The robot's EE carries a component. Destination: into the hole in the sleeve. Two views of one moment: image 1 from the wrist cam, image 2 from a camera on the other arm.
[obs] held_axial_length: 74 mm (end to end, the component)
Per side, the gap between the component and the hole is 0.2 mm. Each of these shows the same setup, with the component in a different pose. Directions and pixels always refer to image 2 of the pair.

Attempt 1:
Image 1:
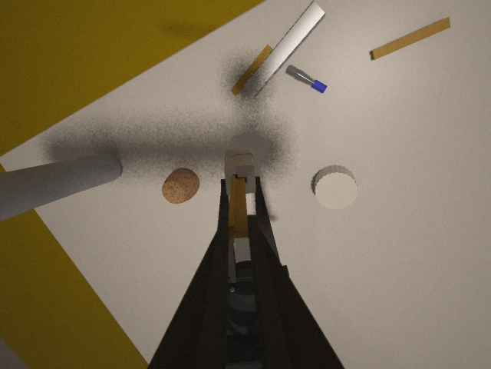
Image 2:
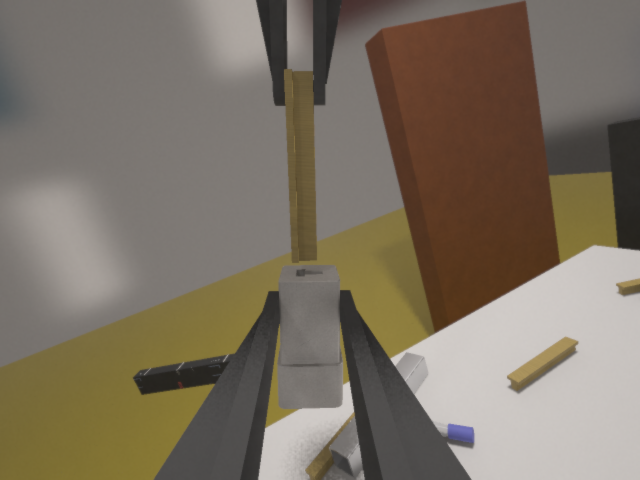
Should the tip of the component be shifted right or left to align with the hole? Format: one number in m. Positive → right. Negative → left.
0.0018
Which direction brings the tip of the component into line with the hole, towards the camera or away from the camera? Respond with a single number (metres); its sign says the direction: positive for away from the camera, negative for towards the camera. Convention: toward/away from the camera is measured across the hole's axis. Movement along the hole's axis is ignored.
-0.0013
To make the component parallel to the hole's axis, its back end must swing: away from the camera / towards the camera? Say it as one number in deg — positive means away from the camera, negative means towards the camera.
2
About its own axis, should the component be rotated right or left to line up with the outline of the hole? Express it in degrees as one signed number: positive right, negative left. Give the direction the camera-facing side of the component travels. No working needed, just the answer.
2
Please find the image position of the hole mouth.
[309, 272]

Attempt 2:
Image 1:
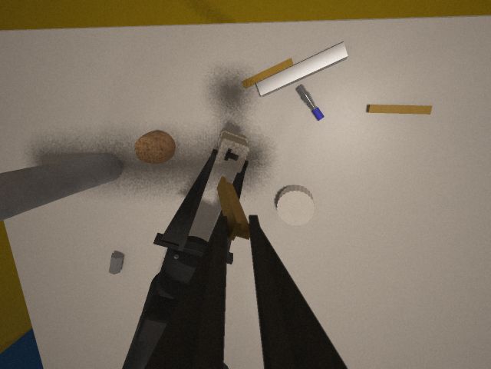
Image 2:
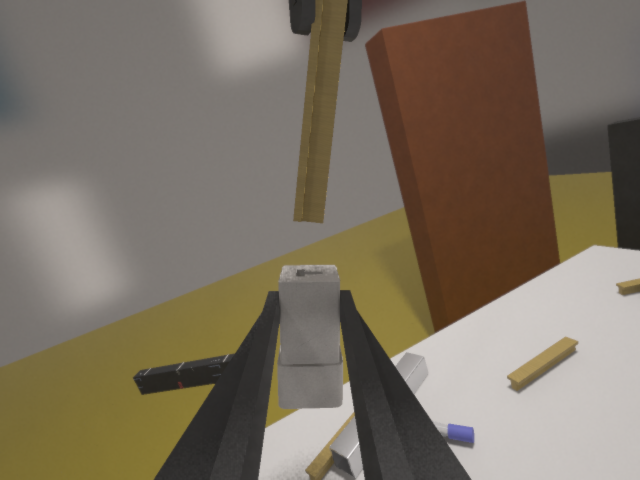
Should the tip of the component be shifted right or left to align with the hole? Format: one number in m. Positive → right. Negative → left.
-0.0001
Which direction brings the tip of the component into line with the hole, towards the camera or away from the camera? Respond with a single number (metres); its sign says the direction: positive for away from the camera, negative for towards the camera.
0.0180
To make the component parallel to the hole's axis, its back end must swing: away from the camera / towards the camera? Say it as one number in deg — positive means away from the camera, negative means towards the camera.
-1
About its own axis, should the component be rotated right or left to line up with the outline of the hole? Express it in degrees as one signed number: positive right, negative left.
4
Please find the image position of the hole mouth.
[309, 272]

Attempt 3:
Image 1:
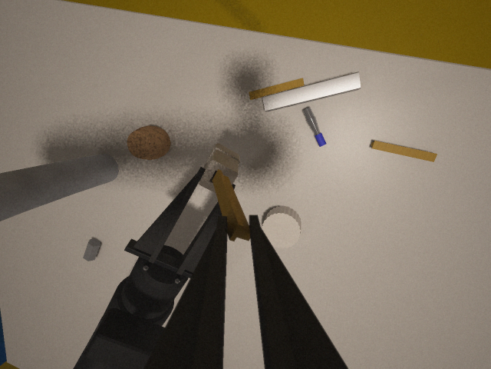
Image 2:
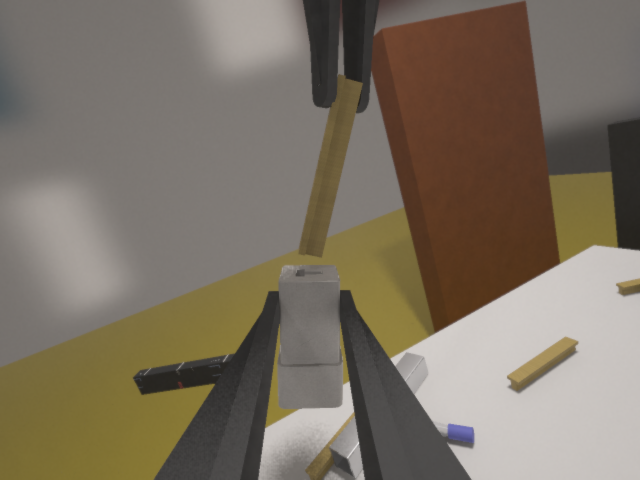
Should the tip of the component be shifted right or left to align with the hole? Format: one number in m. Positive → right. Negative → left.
-0.0003
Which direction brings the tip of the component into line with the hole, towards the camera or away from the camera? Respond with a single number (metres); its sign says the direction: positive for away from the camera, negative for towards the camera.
-0.0050
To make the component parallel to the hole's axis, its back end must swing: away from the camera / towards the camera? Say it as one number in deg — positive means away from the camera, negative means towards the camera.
-2
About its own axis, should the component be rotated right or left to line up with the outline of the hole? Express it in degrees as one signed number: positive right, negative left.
-2
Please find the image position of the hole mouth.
[309, 272]
